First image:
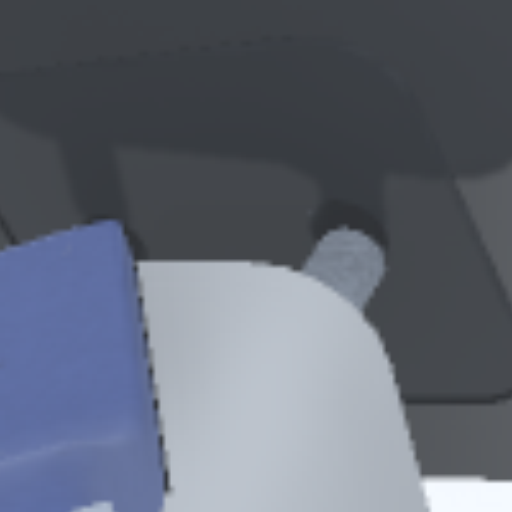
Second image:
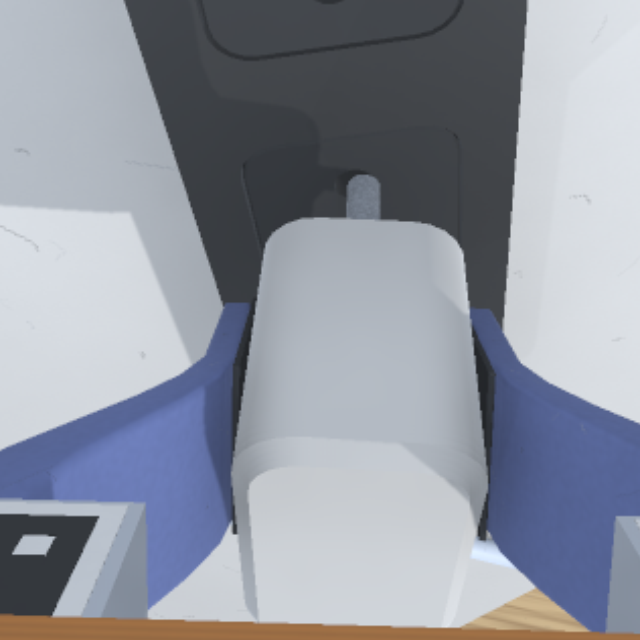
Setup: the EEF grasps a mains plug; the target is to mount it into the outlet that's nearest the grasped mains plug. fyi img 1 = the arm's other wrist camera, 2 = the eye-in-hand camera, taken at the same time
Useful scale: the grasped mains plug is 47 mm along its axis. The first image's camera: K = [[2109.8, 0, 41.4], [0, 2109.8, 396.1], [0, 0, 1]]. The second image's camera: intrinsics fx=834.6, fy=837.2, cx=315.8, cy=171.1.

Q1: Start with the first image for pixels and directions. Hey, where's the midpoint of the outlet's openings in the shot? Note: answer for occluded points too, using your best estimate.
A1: [225, 239]
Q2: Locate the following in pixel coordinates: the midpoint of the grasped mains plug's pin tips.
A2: [220, 253]
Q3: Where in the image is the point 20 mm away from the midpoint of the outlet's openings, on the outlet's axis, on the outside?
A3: [81, 458]
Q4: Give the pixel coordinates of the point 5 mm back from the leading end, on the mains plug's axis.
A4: [188, 297]
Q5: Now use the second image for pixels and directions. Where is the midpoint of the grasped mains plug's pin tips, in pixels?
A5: [361, 235]
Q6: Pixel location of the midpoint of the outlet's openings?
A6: [359, 230]
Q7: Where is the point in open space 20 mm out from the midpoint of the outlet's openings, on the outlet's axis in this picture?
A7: [376, 348]
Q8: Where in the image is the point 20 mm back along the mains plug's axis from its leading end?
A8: [358, 347]
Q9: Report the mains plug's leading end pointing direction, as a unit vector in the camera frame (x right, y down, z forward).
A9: [0.06, -0.63, 0.77]
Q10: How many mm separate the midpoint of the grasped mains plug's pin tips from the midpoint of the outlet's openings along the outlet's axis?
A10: 1.2 mm
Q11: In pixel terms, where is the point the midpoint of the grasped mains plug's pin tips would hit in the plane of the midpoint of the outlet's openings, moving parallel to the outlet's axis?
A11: [360, 229]
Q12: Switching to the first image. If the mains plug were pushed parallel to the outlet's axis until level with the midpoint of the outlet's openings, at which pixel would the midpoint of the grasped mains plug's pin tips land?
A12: [227, 240]
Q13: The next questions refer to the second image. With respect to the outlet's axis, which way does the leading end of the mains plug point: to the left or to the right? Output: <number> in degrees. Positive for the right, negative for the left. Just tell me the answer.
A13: 7
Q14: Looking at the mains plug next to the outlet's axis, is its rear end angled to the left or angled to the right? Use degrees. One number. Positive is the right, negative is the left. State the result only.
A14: -7
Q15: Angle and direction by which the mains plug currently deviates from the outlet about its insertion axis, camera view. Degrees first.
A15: 7° clockwise
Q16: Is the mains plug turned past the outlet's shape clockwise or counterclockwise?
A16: clockwise
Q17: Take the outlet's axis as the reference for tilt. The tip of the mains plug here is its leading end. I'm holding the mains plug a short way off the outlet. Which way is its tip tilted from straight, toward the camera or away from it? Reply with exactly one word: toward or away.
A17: away
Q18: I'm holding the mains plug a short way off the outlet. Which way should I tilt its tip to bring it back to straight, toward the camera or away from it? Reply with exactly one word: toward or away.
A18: toward
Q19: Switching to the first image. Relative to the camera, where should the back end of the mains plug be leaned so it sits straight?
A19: Away from the camera
